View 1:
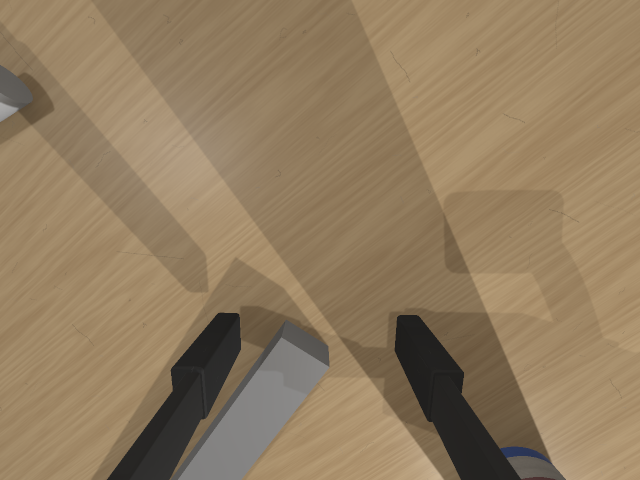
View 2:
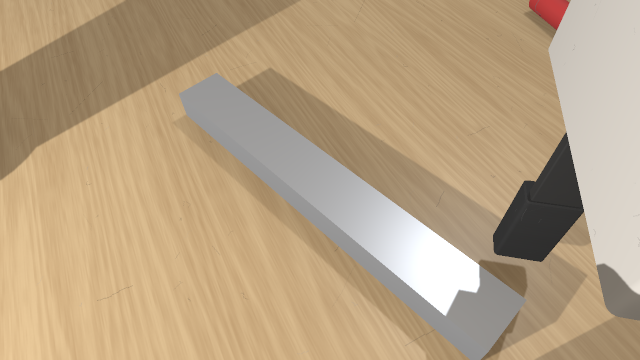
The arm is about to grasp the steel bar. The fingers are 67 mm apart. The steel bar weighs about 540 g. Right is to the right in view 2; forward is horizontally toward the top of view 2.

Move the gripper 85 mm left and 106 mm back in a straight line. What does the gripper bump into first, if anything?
The steel bar
